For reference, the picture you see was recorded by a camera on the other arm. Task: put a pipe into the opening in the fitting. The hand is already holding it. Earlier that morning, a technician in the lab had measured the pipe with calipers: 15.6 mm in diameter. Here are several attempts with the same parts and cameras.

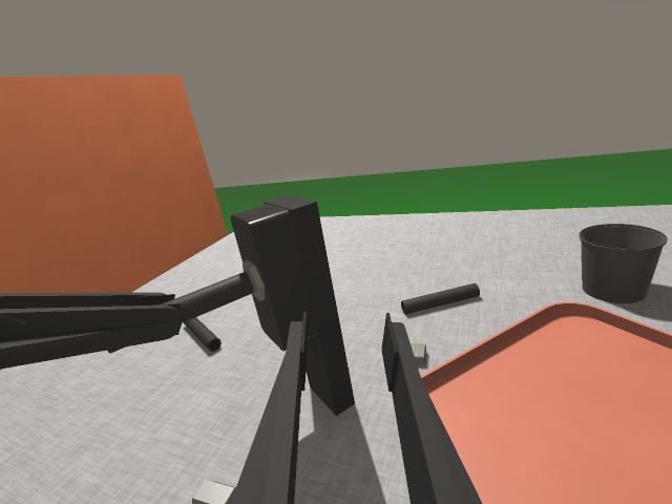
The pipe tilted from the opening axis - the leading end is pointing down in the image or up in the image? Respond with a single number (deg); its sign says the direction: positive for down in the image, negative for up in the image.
0
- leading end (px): [248, 282]
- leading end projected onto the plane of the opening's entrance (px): [250, 281]
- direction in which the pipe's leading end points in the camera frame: [0.82, -0.34, 0.45]

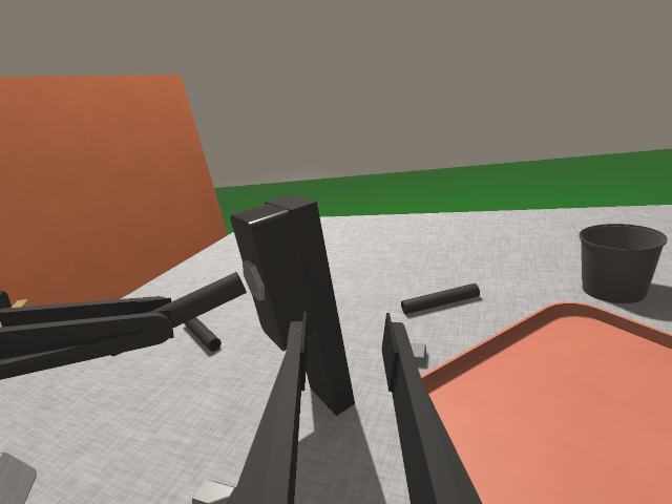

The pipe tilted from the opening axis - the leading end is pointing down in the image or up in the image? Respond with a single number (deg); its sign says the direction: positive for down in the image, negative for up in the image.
-4
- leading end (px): [241, 282]
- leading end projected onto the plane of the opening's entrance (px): [250, 278]
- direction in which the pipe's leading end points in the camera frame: [0.88, -0.43, 0.19]

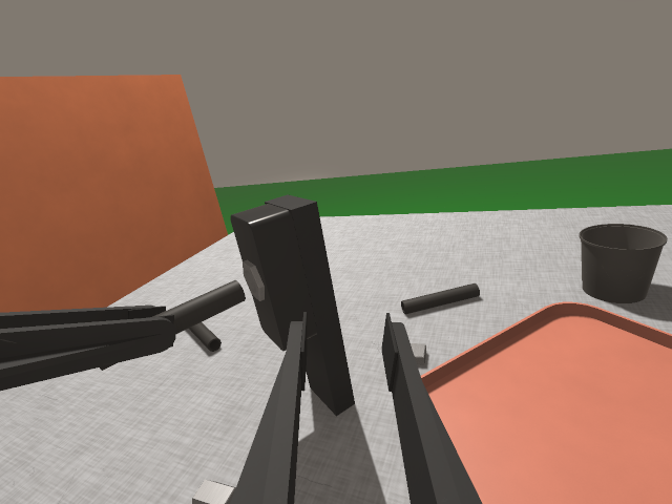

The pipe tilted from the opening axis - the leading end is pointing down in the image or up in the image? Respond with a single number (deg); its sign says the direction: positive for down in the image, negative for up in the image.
-3
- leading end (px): [239, 290]
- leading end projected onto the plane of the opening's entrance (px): [250, 285]
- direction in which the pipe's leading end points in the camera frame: [0.76, -0.36, 0.54]

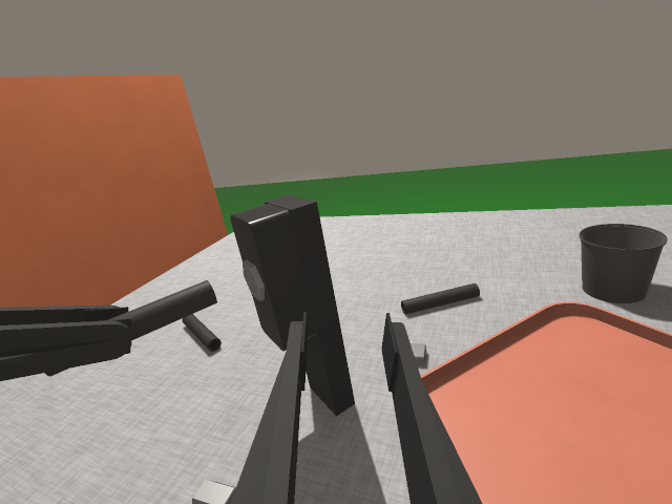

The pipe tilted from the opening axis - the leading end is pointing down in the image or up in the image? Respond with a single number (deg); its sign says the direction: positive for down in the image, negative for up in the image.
-1
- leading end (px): [211, 291]
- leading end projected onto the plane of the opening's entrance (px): [252, 275]
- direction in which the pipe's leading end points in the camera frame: [0.80, -0.35, 0.49]

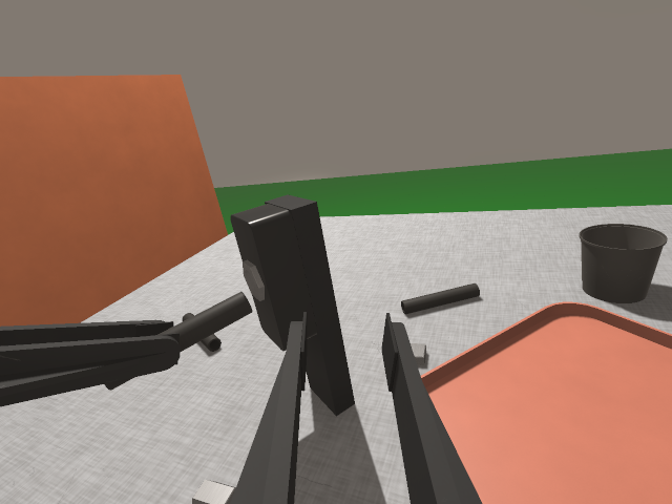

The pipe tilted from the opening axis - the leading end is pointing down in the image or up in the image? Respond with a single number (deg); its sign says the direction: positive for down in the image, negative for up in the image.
-5
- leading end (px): [246, 301]
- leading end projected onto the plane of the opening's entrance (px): [258, 296]
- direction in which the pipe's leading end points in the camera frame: [0.80, -0.42, 0.42]

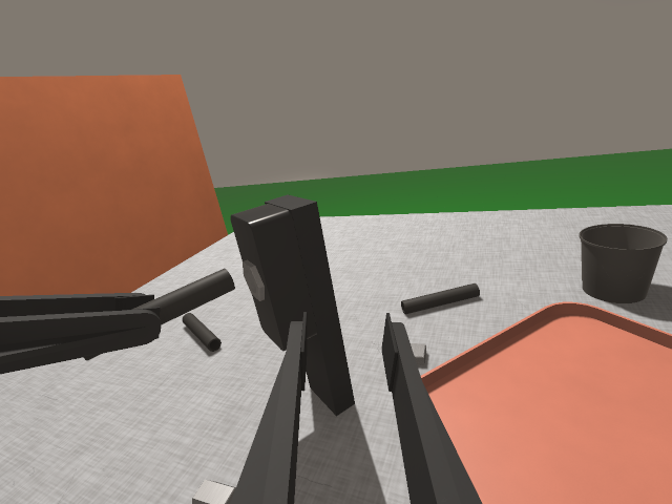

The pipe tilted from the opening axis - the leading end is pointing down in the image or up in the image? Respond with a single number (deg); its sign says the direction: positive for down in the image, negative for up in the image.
-4
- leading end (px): [229, 279]
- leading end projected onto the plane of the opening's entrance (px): [246, 272]
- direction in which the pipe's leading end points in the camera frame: [0.77, -0.39, 0.51]

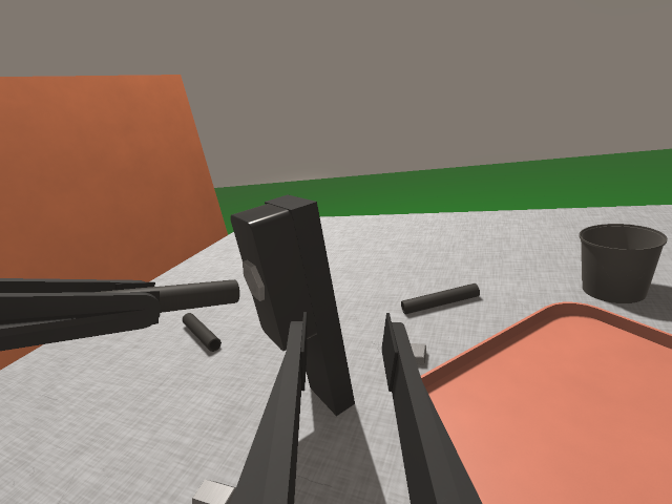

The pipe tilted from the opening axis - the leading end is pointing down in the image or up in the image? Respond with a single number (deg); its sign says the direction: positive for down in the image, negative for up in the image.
16
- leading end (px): [235, 291]
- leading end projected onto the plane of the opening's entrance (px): [251, 284]
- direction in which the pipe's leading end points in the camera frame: [0.82, -0.05, 0.57]

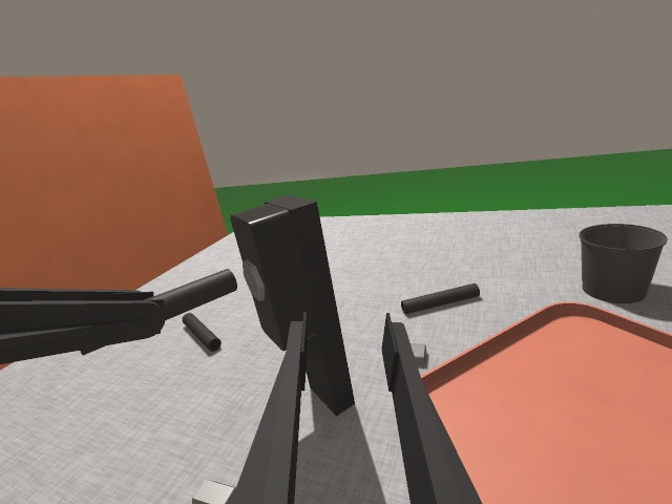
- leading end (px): [231, 279]
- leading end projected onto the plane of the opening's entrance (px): [248, 273]
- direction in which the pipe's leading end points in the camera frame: [0.73, -0.31, 0.61]
